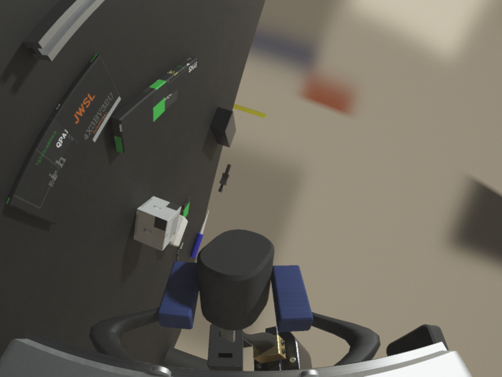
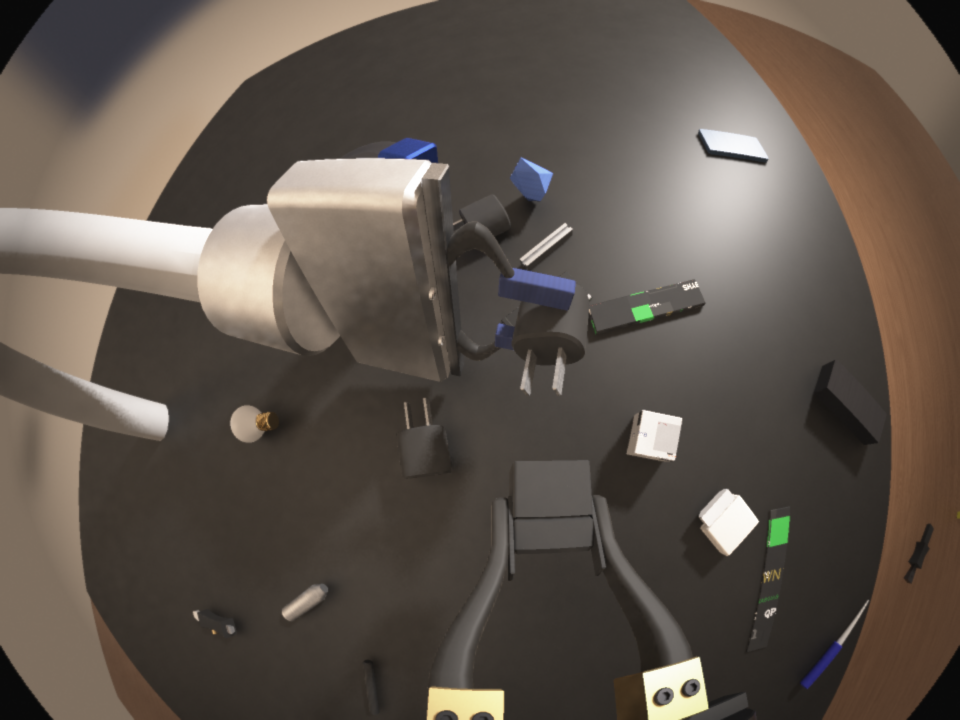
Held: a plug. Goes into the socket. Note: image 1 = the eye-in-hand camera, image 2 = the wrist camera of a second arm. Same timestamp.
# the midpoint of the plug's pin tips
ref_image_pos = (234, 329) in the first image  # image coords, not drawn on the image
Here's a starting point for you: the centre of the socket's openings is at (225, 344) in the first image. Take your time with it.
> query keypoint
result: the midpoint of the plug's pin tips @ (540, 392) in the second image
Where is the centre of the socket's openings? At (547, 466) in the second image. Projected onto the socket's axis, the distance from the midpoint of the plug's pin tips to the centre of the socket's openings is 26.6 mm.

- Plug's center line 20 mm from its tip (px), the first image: (235, 300)
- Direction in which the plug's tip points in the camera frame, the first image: [-0.05, 0.92, 0.39]
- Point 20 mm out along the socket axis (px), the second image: (545, 414)
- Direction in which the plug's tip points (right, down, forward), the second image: [-0.23, 0.86, -0.46]
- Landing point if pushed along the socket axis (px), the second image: (543, 462)
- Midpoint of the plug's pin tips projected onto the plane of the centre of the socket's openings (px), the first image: (236, 349)

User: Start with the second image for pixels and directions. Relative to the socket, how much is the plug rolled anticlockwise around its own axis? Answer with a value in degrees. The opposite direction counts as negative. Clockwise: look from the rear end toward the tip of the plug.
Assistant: -28

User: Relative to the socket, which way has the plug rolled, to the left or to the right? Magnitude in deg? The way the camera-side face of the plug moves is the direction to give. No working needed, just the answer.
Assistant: 28° left

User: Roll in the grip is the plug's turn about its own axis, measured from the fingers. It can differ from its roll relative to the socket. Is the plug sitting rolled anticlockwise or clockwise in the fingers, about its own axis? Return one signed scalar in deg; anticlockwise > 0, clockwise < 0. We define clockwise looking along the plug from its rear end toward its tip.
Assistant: -28

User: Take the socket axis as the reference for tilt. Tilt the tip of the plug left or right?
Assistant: Right

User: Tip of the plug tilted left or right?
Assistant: Left

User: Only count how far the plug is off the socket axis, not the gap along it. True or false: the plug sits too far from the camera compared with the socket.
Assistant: False

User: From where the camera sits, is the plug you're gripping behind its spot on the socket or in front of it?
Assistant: In front

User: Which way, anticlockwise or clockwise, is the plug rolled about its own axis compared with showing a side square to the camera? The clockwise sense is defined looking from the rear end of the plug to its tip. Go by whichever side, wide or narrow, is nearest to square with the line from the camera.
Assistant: Clockwise
